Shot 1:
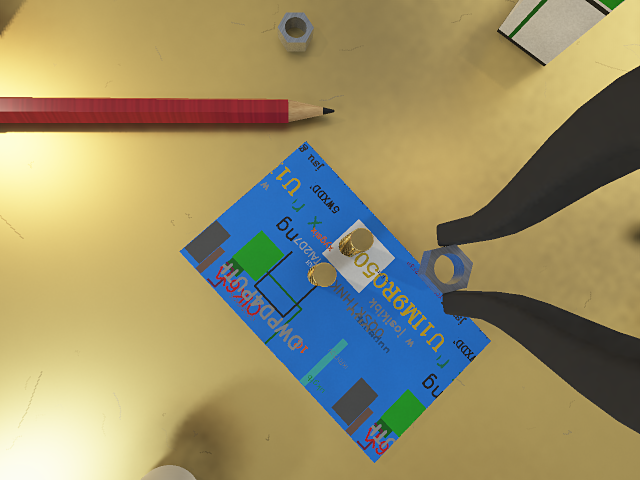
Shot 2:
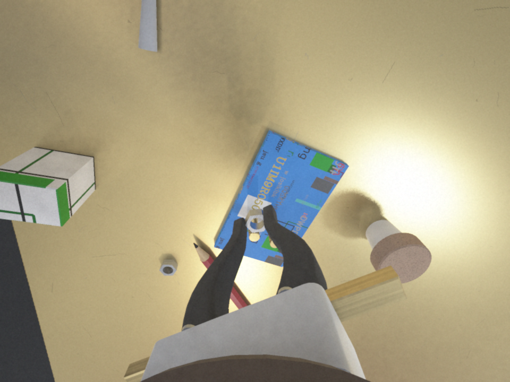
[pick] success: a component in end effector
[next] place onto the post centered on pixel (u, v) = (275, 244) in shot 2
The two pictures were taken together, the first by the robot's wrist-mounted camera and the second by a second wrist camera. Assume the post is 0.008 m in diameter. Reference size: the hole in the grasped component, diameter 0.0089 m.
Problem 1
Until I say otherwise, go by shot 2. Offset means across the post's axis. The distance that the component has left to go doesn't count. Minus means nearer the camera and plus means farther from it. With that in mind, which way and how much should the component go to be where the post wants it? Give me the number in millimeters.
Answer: +32.8 mm
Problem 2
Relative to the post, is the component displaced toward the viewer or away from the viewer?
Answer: Toward the viewer
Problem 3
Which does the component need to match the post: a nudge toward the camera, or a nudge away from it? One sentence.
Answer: It needs a nudge away from the camera.
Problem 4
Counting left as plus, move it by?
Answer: -9.7 mm
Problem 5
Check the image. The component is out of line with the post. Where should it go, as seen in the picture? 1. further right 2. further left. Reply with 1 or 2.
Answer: 1
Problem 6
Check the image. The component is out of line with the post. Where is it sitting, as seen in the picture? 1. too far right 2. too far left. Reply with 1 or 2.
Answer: 2
